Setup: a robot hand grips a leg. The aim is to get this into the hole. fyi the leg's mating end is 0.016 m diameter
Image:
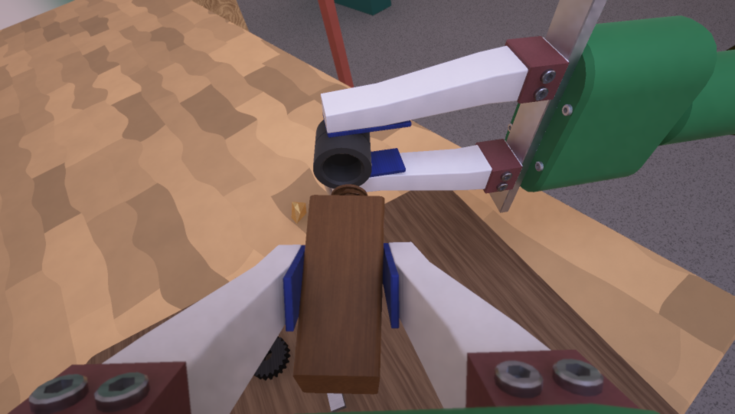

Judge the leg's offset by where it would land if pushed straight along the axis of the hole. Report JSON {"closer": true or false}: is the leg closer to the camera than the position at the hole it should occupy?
{"closer": false}
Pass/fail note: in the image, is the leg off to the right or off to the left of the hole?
Off to the right
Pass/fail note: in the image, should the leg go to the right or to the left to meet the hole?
To the left
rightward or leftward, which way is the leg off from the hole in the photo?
rightward
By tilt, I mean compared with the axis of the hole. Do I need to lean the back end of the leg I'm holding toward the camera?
Yes.
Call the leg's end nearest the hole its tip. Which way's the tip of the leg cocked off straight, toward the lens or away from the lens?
Toward
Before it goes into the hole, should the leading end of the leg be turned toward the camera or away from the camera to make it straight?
away
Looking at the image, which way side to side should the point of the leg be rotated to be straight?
Left
